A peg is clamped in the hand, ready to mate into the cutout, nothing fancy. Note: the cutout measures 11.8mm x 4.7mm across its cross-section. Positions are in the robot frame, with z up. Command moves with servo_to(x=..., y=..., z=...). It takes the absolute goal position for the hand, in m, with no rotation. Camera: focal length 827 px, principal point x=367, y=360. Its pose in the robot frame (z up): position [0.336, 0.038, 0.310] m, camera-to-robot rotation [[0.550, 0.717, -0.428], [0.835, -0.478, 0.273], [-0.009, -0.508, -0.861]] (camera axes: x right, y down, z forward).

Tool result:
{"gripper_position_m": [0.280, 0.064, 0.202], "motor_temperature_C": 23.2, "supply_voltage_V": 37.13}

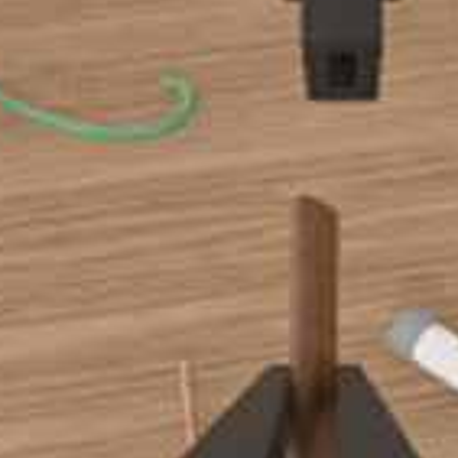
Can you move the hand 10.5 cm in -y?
servo_to(x=0.280, y=-0.041, z=0.202)

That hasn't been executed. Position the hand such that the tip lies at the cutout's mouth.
servo_to(x=0.265, y=0.078, z=0.209)

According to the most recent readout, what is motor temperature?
23.2 C
